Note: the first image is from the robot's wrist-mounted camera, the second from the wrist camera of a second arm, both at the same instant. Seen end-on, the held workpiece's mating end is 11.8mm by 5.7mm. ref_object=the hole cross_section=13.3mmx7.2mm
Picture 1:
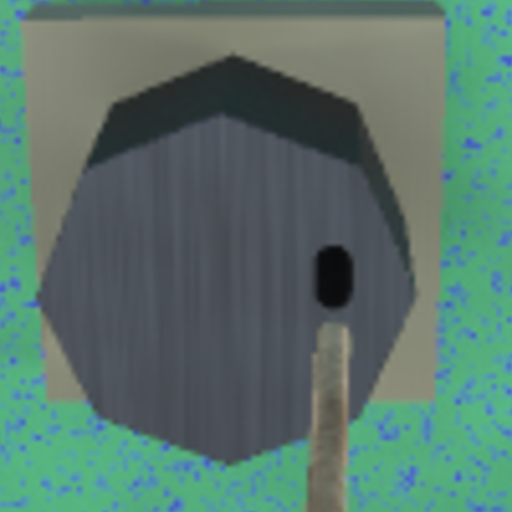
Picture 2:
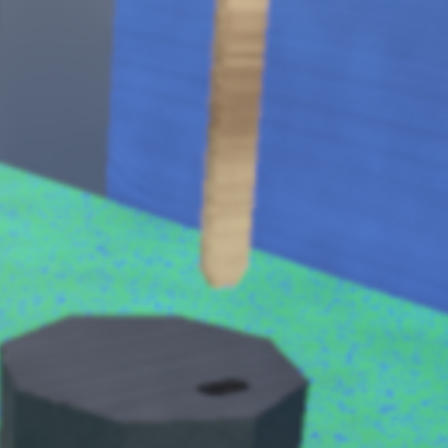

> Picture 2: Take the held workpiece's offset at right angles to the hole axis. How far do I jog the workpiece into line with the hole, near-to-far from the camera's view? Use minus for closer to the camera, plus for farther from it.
+1.7 mm
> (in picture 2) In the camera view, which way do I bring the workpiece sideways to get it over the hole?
To the right
